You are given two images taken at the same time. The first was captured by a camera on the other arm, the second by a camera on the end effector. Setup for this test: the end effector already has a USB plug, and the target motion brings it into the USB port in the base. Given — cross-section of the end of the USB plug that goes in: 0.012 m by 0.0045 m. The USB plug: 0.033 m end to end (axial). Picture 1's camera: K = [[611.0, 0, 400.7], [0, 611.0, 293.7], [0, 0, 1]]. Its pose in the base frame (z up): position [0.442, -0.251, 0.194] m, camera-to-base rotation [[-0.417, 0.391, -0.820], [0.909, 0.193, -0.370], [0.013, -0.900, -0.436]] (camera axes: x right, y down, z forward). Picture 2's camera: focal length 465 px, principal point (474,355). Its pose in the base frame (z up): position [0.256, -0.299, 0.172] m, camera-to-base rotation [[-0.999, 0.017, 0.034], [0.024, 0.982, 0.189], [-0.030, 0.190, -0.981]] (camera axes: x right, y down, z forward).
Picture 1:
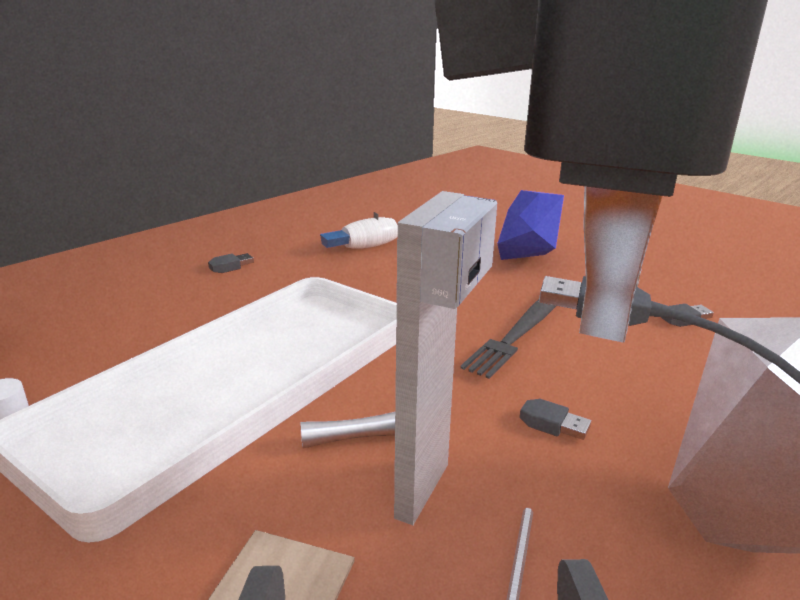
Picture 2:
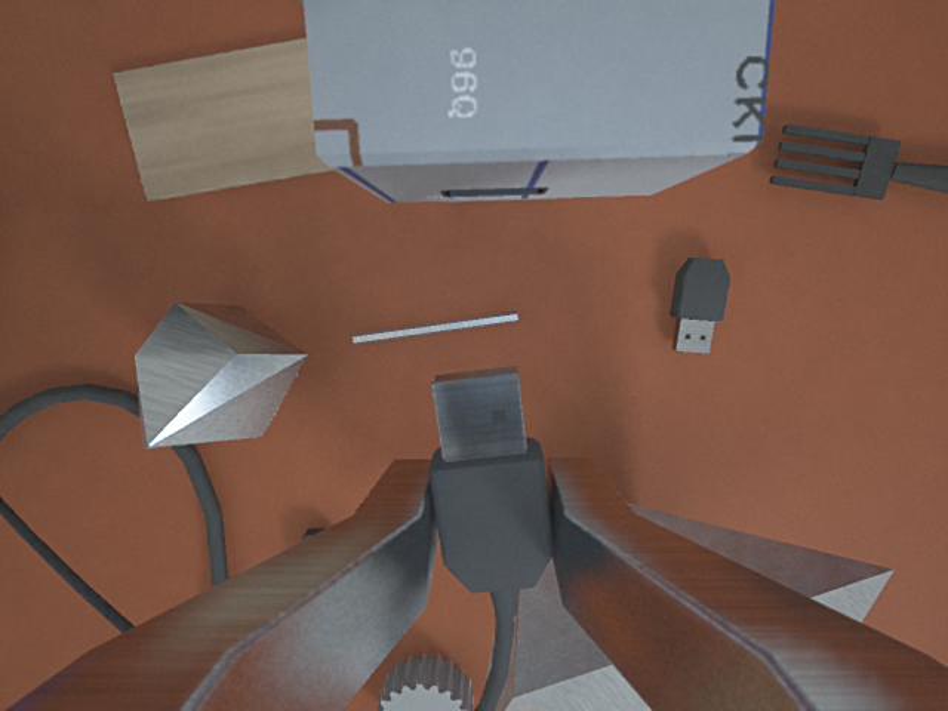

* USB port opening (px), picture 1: (474,270)
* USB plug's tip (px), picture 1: (541,288)
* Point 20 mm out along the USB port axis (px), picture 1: (531,281)
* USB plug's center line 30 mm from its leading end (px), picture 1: (638,306)
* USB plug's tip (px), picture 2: (474,374)
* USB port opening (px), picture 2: (494,192)
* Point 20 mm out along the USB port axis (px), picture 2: (496,345)
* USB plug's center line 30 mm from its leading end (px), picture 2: (499,560)
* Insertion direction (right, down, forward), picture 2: [-0.02, -0.98, -0.19]
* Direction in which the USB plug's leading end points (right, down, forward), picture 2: [-0.13, -0.97, -0.22]
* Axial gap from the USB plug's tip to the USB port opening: 24 mm
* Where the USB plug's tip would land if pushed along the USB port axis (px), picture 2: (470,193)
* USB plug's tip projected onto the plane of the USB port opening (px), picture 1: (471,275)
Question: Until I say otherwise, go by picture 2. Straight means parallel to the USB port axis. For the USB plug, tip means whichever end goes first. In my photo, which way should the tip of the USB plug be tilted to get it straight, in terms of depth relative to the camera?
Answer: Away from the camera
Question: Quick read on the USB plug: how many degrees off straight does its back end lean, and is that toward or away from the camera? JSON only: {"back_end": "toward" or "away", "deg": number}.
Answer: {"back_end": "away", "deg": 2}
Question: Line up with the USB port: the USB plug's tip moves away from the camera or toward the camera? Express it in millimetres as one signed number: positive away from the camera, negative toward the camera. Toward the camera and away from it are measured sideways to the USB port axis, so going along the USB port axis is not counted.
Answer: -1
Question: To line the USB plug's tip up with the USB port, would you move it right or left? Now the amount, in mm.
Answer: Right, 3 mm
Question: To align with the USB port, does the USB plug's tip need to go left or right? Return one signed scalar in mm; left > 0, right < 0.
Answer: -3
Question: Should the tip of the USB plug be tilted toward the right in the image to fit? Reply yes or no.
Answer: yes
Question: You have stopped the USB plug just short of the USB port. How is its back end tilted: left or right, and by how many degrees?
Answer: Right, 6°
